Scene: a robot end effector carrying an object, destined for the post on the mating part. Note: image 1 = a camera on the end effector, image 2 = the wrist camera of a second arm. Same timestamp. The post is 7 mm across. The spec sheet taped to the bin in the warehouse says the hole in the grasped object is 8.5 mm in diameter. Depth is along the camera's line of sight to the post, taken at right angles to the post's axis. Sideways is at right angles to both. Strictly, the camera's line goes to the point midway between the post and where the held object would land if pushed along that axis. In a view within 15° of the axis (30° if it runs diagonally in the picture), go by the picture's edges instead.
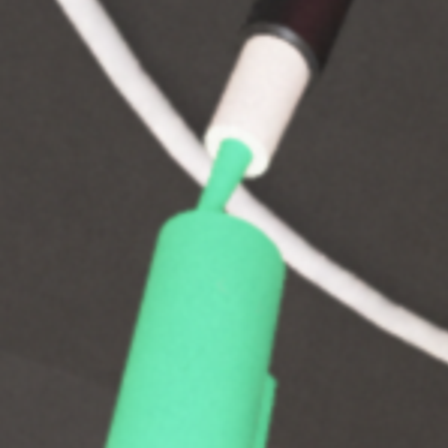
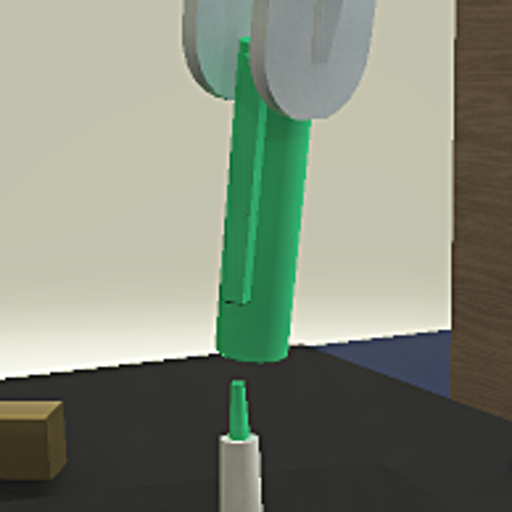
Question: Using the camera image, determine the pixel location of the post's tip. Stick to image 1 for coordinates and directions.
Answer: x=208, y=213

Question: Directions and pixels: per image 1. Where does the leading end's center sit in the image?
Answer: x=222, y=255

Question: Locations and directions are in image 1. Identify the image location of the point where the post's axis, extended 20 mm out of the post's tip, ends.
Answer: x=139, y=364

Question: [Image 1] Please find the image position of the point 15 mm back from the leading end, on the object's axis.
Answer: x=198, y=372

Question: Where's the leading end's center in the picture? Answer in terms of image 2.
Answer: x=251, y=351

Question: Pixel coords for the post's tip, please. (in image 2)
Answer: x=237, y=382

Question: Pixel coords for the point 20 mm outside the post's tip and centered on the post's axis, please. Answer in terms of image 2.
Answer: x=234, y=260

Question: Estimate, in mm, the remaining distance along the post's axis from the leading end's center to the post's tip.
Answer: 5.6 mm

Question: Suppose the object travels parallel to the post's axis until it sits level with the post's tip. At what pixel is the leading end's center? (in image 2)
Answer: x=252, y=385

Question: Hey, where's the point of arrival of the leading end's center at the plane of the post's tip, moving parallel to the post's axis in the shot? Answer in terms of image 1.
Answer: x=240, y=216

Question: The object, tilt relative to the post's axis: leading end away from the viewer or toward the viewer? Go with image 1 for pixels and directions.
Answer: Away

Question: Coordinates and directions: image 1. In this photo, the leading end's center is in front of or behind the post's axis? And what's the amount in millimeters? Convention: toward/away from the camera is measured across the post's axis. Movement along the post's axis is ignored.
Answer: 1.9 mm in front

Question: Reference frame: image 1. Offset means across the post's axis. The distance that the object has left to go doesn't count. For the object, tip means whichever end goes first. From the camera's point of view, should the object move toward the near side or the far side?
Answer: Toward the far side.

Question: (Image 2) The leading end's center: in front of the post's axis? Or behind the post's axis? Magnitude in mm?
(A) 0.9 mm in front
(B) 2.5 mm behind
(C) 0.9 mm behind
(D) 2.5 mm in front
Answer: D

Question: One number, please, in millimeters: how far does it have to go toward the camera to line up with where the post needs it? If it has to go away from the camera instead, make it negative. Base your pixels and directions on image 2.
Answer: -2.5 mm
